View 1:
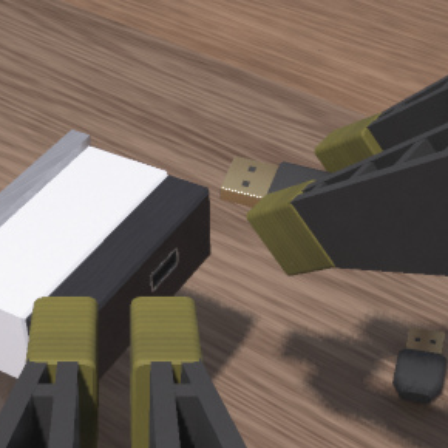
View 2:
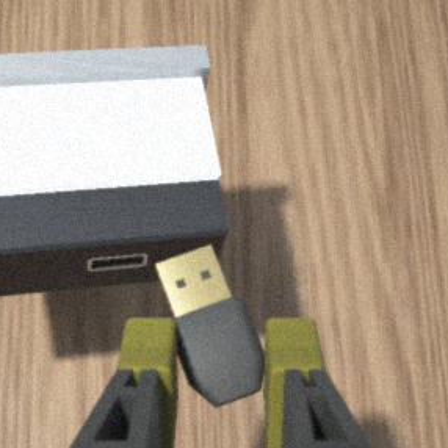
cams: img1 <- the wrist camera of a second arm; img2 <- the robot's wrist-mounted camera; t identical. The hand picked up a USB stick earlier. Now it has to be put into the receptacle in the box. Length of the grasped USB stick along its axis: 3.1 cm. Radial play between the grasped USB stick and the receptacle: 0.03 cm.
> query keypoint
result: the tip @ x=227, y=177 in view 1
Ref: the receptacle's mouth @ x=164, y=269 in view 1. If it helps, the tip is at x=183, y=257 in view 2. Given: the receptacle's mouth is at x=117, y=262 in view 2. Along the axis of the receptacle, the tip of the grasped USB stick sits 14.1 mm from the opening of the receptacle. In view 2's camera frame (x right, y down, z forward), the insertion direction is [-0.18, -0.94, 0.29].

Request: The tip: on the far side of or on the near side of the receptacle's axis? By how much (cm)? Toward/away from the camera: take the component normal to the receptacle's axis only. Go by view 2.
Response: Near side, 2.75 cm
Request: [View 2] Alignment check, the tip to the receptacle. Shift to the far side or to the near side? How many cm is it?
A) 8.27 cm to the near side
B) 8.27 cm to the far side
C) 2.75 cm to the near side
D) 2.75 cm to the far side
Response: D
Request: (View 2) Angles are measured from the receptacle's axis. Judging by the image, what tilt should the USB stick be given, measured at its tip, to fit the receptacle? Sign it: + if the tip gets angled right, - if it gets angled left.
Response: 11°
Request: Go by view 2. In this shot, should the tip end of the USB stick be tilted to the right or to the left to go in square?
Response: It should be tilted to the right.
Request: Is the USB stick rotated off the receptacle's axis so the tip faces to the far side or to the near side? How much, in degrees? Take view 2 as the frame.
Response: Near side, 6 degrees
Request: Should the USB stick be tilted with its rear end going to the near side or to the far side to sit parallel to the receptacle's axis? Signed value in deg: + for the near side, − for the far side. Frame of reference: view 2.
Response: 6
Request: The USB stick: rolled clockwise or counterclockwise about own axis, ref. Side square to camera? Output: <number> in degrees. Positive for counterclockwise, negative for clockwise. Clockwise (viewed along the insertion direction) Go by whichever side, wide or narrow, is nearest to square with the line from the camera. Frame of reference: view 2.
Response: -7
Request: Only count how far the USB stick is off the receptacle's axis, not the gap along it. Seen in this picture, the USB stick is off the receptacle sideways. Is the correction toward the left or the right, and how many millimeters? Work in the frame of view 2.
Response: Toward the left, 14.4 mm
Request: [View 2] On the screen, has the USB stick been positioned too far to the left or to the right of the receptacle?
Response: It has been positioned too far to the right.
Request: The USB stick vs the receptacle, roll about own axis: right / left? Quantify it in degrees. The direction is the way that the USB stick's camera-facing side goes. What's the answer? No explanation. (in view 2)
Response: Left, 8 degrees
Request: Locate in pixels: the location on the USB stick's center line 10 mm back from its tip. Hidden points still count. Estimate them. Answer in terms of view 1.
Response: x=264, y=186
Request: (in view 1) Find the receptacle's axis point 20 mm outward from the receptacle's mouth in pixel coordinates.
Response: x=227, y=293
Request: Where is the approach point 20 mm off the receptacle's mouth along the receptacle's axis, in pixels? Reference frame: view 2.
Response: x=129, y=340
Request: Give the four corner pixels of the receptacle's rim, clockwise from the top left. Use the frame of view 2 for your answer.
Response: x=91, y=260, x=144, y=255, x=143, y=264, x=91, y=269
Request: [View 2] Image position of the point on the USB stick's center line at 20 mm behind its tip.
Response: x=218, y=347
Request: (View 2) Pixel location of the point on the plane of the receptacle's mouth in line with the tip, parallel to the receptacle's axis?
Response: x=172, y=196
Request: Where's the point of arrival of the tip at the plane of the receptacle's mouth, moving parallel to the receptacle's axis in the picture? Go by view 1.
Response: x=180, y=162
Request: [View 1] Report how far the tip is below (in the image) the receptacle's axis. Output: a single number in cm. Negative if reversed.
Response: -2.84
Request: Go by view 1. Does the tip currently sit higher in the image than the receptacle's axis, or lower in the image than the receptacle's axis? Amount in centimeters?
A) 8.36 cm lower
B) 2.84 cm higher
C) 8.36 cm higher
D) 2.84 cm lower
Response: B
